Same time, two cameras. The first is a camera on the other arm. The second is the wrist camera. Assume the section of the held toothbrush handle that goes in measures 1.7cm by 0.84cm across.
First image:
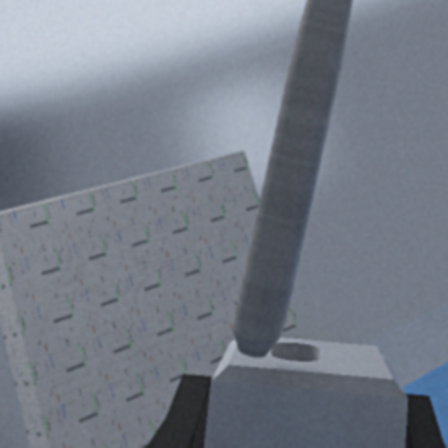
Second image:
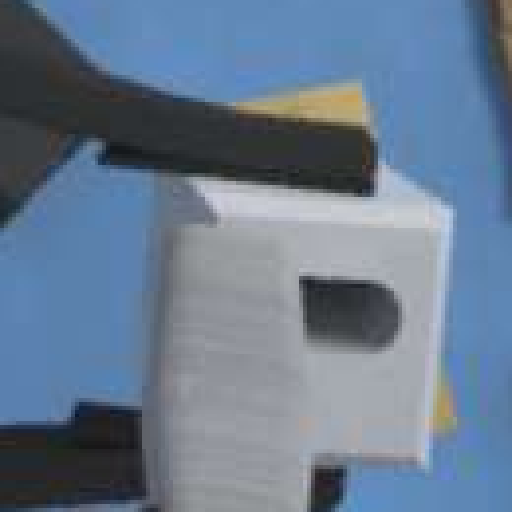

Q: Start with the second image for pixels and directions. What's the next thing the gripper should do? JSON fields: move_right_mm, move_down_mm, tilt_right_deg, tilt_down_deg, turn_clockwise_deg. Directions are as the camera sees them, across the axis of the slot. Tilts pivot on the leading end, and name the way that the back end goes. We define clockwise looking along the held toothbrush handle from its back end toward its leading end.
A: {"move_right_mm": 14.0, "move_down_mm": 9.0, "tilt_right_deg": 11, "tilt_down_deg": -6, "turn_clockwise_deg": -4}
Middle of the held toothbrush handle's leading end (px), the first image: (254, 346)
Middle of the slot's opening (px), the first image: (296, 351)
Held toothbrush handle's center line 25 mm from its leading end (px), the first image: (285, 206)
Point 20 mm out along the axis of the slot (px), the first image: (305, 245)
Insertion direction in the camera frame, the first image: [-0.09, 0.98, -0.18]
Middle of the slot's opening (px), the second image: (333, 315)
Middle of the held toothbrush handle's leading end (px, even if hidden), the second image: (228, 253)
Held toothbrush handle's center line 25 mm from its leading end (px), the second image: (228, 328)
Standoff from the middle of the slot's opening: 3 mm
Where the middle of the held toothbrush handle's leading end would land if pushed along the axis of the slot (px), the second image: (224, 248)
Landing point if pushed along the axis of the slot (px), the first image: (252, 364)
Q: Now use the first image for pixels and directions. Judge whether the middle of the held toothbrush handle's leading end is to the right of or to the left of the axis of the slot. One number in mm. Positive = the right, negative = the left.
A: -8
